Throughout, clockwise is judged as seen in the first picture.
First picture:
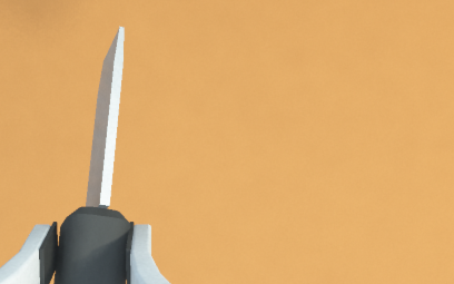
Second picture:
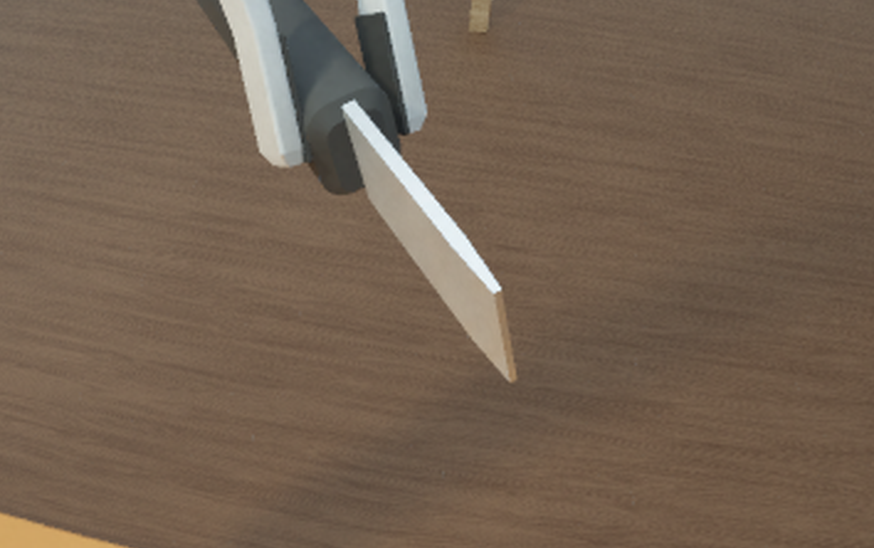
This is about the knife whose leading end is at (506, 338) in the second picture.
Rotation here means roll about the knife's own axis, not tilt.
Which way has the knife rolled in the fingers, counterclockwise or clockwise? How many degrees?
Clockwise, 16°
